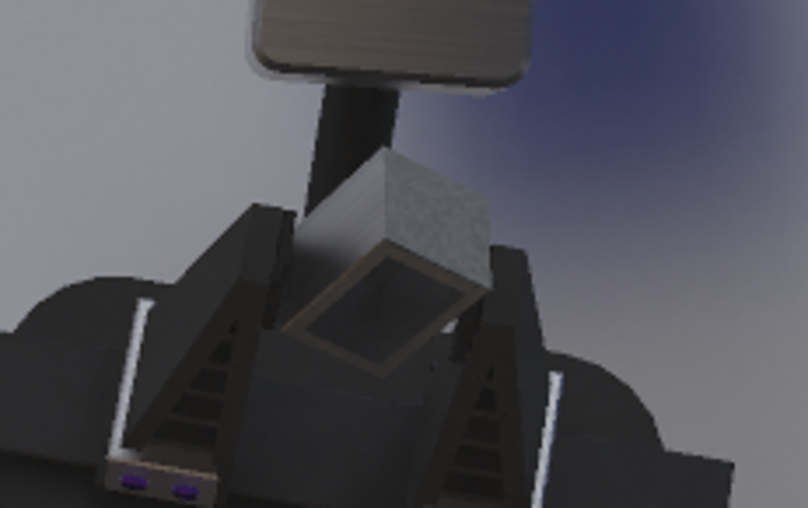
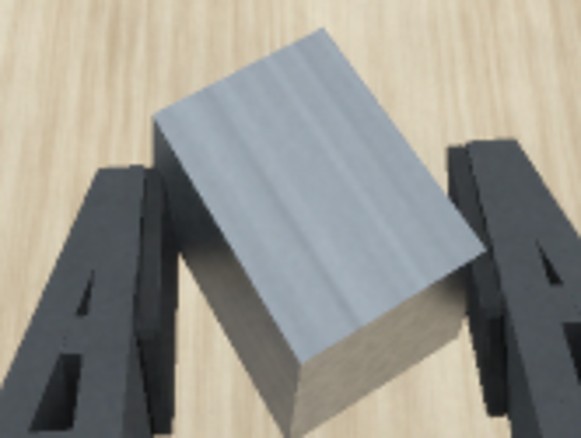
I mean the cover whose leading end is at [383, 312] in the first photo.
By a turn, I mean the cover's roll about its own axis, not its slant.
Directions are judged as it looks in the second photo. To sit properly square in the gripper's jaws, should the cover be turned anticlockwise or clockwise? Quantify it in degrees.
28.5 deg clockwise
